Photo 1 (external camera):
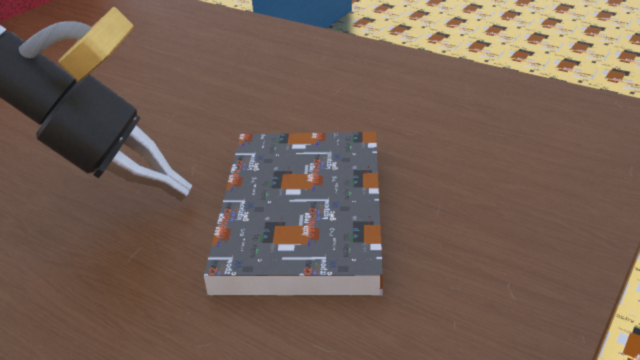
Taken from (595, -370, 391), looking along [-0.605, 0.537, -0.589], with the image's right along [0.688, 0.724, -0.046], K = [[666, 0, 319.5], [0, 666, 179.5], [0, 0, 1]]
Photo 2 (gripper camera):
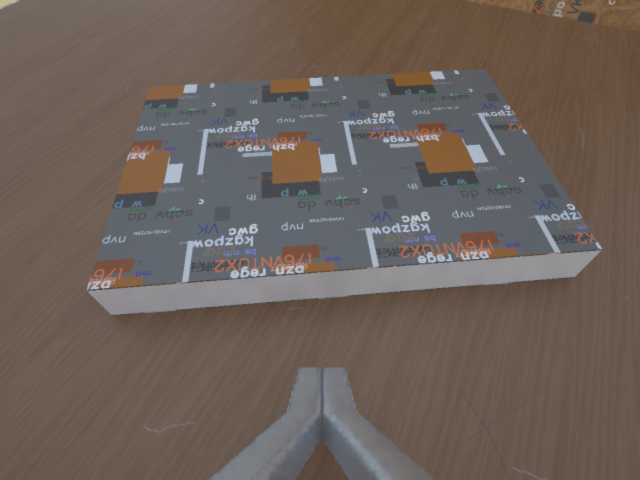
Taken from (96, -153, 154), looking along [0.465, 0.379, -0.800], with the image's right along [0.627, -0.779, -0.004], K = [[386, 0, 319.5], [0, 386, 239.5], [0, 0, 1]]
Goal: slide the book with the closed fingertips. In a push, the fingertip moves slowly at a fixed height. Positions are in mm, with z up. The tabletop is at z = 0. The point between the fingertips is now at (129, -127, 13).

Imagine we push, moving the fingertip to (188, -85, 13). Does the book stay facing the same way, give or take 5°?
Yes

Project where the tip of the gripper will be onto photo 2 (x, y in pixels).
(330, 227)

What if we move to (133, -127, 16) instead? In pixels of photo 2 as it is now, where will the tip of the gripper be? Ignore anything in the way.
(328, 371)

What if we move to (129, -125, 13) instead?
(317, 378)

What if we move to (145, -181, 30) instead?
(504, 442)

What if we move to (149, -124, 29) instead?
(349, 319)

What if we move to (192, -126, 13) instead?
(410, 267)
